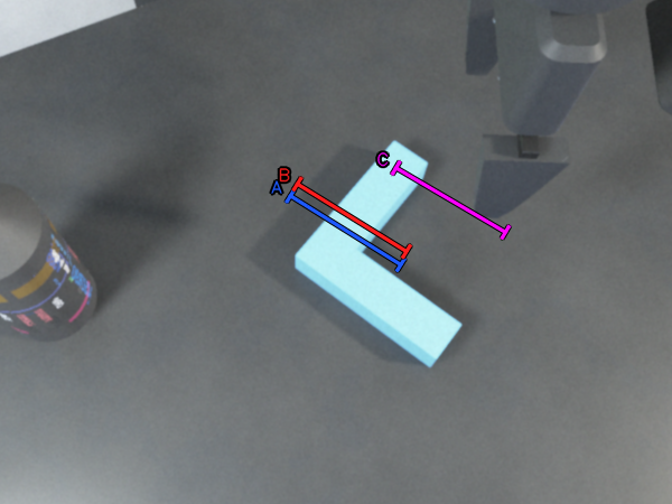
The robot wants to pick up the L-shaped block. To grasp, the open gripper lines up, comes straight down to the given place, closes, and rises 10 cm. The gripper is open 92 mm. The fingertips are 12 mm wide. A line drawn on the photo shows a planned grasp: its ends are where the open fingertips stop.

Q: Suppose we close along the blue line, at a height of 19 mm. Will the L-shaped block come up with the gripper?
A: Yes.
